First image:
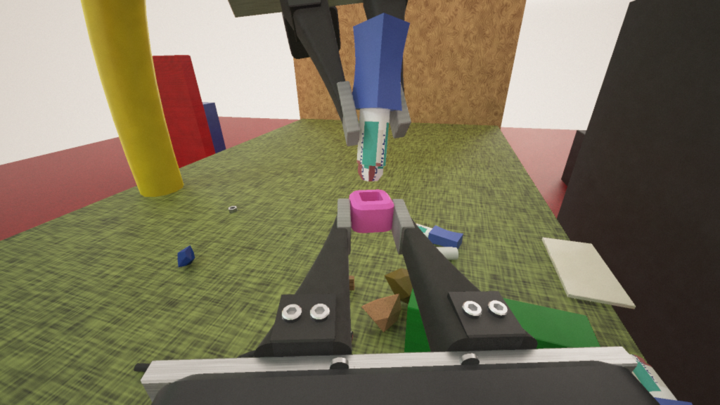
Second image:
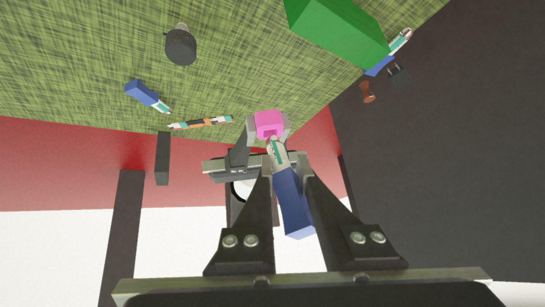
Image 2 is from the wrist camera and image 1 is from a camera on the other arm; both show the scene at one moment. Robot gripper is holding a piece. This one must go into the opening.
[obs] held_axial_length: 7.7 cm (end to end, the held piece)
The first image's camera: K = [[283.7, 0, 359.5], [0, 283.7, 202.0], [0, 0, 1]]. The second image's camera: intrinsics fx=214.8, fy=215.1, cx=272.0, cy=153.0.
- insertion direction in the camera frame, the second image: [-0.18, -0.90, 0.39]
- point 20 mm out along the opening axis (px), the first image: (372, 161)
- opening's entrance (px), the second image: (270, 133)
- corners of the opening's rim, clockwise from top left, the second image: (263, 130), (277, 129), (276, 135), (263, 137)

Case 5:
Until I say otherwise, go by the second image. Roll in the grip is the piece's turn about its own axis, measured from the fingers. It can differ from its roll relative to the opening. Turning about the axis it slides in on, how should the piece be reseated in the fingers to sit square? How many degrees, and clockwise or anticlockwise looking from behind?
27 degrees clockwise

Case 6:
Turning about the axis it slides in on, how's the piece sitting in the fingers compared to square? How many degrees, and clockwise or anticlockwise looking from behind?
27 degrees anticlockwise
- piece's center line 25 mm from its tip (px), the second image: (280, 163)

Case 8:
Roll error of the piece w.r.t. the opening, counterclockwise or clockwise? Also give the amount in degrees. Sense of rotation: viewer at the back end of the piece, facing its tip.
26° counterclockwise

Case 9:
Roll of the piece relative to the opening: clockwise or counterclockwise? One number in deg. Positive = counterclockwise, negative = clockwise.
26

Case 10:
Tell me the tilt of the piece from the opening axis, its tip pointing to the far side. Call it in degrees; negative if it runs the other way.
11
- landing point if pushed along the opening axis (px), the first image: (369, 192)

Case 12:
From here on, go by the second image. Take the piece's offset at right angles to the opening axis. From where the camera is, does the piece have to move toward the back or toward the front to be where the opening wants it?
back

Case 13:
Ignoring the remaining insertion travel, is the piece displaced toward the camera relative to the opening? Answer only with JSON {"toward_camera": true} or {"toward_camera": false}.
{"toward_camera": true}
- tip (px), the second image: (272, 138)
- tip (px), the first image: (369, 180)
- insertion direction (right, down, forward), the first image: [-0.03, 0.90, 0.44]
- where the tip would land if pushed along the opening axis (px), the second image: (270, 130)
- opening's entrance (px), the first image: (370, 196)

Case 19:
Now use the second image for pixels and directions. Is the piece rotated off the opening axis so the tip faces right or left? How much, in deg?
5° left

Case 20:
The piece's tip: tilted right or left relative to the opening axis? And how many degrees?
5° left
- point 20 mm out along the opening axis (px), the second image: (274, 154)

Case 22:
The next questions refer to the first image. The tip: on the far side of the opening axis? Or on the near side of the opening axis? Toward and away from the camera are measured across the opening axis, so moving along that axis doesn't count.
far side

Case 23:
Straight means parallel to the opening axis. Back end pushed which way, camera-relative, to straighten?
Toward the camera.

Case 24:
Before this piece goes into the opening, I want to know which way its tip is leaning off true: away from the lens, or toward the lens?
Toward the lens
